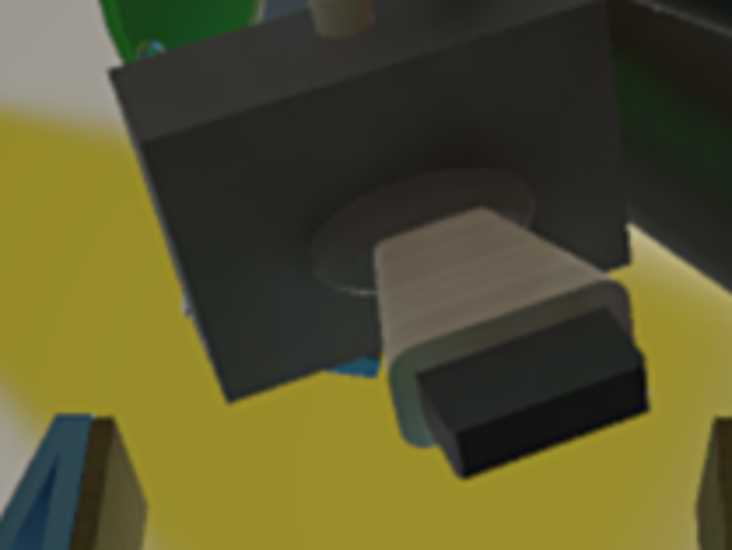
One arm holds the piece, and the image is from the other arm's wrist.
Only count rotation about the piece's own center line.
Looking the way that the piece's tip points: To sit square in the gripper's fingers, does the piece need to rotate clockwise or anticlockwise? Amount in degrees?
28 degrees anticlockwise

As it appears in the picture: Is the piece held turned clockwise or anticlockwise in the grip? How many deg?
28 degrees anticlockwise

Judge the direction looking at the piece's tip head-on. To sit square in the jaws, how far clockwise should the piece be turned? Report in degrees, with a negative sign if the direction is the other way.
28

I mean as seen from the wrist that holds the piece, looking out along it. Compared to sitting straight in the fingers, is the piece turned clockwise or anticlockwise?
clockwise
